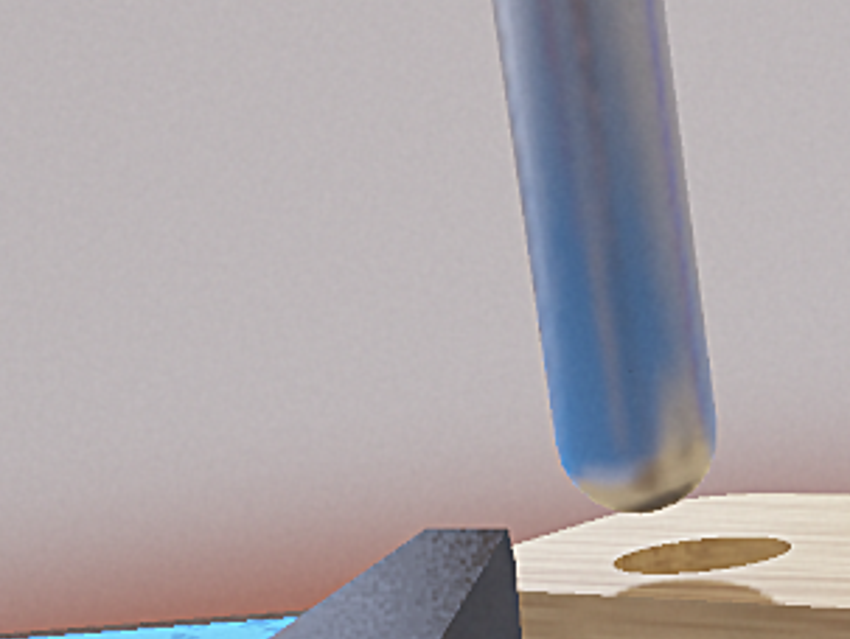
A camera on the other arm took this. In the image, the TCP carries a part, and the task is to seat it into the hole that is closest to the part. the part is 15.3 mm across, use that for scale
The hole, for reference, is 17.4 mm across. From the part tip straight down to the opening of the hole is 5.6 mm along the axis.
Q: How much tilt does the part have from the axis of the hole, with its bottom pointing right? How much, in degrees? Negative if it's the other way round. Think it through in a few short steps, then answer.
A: Bottom at (646, 509)
30 mm back along its center line: (604, 195)
If it were straight, that would be at (611, 191)
The difference has a component of 7.2 px left
At about 10.93 px/mm, that's 7.2 / 10.93 = 0.7 mm
Its back end leans asin(0.7 / 30) = 1° that way, so its bottom points right
=> +1
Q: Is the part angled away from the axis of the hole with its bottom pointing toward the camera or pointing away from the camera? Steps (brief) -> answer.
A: If it were straight, the part would be seen about 80° from end-on
It's seen about 75° from end-on
Its back end leans 80 - 75 = 5° toward the camera, so its bottom points away from the camera
=> Away
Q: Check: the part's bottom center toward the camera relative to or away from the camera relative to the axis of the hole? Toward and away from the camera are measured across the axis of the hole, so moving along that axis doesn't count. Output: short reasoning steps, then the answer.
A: Bottom at (646, 509), hole at (702, 554)
Gap along the axis ≈ 5.6 mm
Pushed straight in, it lands at (653, 567)
Its miss has a component of 7.0 px toward the camera
Scale that way ≈ 1.94 px/mm
Offset = 7.0 / 1.94 = 3.6 mm
=> Toward
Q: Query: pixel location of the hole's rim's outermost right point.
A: (791, 545)
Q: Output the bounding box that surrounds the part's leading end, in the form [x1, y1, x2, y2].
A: [631, 504, 662, 513]
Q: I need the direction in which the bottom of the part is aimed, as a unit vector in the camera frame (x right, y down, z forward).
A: [0.10, 0.95, 0.30]
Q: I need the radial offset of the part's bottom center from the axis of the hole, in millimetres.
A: 6.0 mm
